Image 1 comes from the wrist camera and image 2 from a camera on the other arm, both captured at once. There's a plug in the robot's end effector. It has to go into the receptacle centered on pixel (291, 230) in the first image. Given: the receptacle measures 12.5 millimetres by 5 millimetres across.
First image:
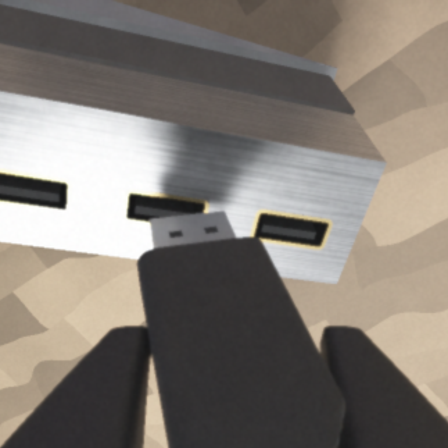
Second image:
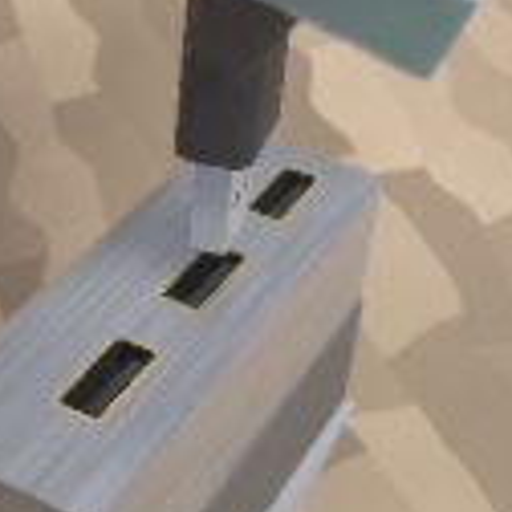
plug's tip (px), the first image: (188, 226)
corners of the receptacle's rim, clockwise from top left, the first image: (259, 211), (329, 222), (320, 247), (252, 237)
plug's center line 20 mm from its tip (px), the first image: (212, 300)
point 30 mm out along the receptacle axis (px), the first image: (332, 348)
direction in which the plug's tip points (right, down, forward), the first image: [-0.23, -0.62, 0.75]
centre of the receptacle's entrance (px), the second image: (282, 193)
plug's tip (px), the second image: (218, 229)
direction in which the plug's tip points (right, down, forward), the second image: [-0.11, 0.88, 0.45]
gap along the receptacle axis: 5 mm
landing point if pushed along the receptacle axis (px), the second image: (215, 260)
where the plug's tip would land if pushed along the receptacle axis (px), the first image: (186, 212)
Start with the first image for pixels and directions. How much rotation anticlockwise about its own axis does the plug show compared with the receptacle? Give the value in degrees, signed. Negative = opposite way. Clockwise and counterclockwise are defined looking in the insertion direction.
13.1
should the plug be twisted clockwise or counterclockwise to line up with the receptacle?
clockwise
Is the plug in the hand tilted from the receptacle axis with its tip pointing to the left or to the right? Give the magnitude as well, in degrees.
7.0 degrees left
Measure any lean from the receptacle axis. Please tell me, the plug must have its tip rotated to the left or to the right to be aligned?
To the right.
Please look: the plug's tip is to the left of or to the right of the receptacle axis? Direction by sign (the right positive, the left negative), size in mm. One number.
-16
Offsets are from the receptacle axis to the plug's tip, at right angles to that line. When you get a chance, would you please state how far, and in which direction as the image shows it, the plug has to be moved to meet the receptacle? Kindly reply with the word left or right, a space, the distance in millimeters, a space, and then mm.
right 16 mm
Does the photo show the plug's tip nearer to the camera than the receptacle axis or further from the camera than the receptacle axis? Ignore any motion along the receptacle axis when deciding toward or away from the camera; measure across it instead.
nearer
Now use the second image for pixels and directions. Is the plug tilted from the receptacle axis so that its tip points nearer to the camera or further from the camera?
nearer
